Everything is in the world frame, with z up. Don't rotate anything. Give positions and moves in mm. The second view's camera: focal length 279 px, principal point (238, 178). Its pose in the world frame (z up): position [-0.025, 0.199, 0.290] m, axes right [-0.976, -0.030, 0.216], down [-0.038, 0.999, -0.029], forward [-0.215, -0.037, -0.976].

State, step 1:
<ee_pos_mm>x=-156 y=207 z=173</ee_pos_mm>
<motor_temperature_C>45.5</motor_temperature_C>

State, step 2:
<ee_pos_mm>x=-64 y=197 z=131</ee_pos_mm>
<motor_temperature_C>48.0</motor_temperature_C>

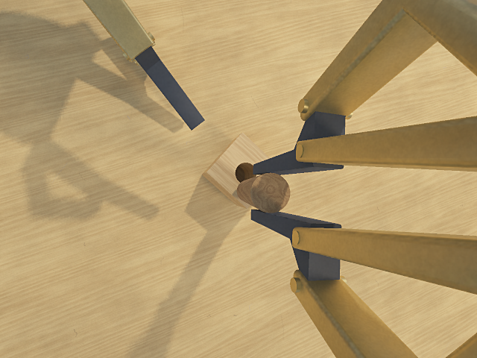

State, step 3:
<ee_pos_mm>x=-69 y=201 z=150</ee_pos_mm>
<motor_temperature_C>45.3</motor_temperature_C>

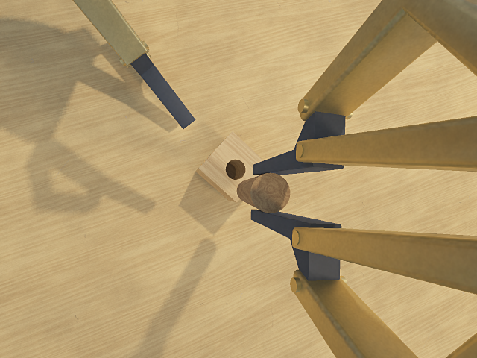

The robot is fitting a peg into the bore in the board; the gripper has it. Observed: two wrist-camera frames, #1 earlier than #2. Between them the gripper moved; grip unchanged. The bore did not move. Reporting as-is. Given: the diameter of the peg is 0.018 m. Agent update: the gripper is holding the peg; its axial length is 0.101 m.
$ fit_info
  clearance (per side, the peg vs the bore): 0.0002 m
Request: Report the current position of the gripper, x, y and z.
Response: x=-69 y=201 z=150

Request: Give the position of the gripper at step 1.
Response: x=-156 y=207 z=173

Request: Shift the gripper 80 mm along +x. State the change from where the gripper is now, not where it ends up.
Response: x=80 y=0 z=0
